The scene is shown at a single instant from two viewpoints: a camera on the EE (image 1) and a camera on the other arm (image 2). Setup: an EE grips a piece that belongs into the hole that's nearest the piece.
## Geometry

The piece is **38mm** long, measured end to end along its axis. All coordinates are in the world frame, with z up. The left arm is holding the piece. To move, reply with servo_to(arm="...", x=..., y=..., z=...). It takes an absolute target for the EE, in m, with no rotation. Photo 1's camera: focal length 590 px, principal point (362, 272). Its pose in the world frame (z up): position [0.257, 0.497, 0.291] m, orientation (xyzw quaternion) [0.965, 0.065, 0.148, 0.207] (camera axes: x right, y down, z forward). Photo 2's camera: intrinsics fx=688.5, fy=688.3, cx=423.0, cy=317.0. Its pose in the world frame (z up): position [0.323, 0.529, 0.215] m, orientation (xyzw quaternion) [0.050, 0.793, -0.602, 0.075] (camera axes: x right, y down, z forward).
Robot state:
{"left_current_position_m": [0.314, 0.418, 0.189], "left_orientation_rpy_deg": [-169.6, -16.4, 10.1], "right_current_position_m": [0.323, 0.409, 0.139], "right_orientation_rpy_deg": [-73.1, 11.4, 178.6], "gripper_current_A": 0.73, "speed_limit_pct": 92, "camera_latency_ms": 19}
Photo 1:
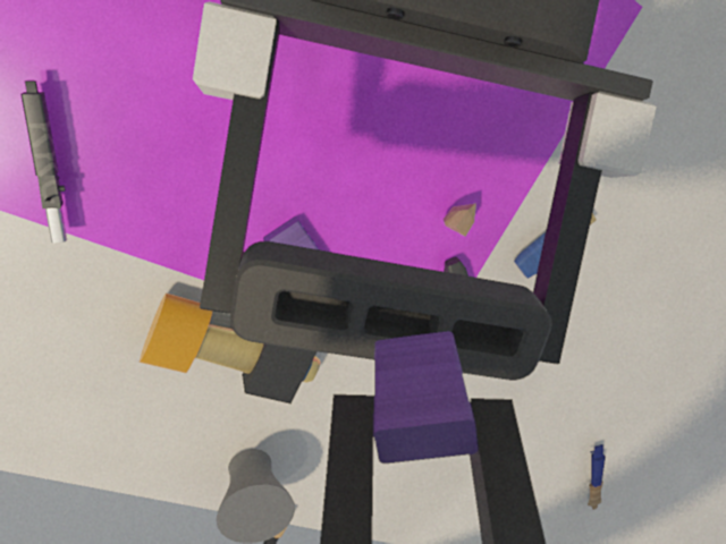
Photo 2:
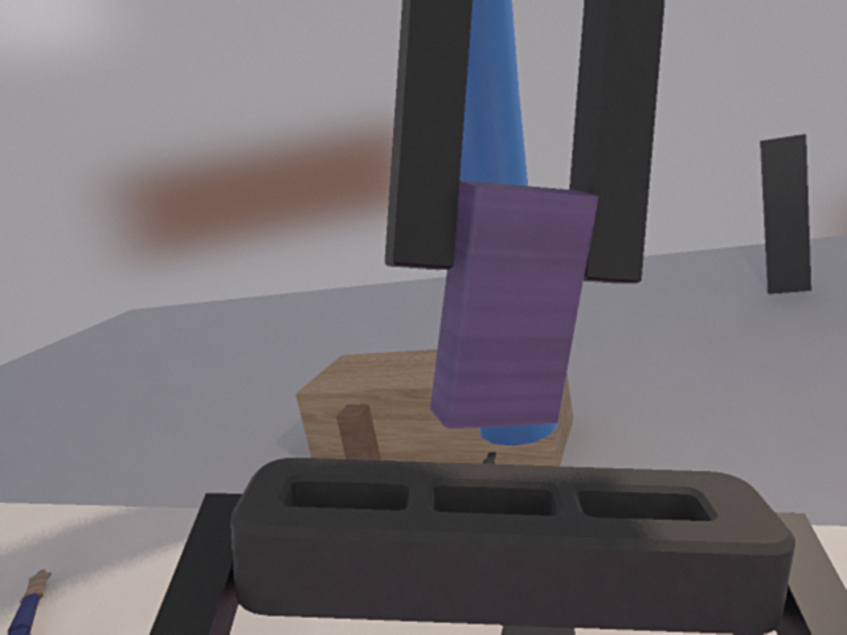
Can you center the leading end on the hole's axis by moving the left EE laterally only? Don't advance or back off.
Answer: servo_to(arm="left", x=0.313, y=0.416, z=0.189)

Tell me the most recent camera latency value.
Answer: 19 ms
